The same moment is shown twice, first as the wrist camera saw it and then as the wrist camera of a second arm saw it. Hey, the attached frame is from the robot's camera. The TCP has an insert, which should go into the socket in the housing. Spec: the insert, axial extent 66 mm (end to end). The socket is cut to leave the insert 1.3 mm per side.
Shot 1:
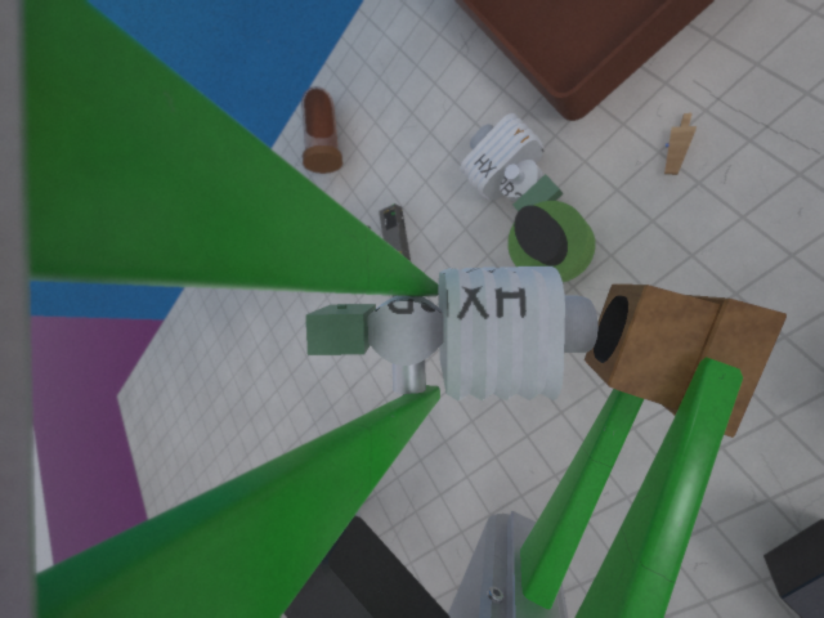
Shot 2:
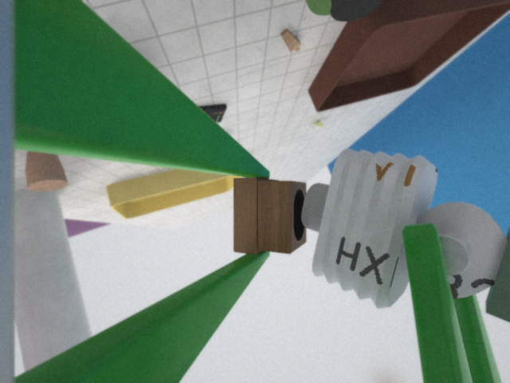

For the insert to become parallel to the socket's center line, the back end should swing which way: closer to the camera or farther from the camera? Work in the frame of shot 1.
Farther

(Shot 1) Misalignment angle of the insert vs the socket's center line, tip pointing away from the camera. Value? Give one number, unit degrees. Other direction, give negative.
12
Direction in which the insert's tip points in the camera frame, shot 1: [1.00, -0.02, -0.03]
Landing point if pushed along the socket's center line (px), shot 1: (604, 329)

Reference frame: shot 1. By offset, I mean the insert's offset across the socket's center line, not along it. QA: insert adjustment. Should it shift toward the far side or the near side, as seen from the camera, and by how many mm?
Near side, 4.1 mm

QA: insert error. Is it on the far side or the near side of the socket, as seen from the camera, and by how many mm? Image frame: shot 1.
Far side, 4.1 mm
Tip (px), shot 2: (312, 205)

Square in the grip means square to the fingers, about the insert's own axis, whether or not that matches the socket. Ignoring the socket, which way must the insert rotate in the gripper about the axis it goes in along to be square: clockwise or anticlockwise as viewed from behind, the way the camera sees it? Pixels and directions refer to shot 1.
anticlockwise
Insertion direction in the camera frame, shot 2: [-0.89, 0.00, 0.45]

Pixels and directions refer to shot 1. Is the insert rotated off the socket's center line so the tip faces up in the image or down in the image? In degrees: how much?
Up, 18 deg

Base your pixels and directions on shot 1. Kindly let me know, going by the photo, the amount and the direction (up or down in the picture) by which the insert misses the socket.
Down, 0.7 mm
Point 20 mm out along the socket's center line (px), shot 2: (352, 217)
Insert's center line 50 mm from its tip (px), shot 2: (482, 255)
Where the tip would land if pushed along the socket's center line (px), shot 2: (299, 204)
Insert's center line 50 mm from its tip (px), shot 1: (383, 325)
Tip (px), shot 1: (582, 323)
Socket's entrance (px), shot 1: (609, 328)
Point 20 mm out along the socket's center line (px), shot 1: (526, 303)

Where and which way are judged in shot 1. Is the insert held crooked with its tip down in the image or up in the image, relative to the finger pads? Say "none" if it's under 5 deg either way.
none
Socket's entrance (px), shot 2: (299, 214)

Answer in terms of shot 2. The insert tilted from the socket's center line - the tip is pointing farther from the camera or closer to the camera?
Farther
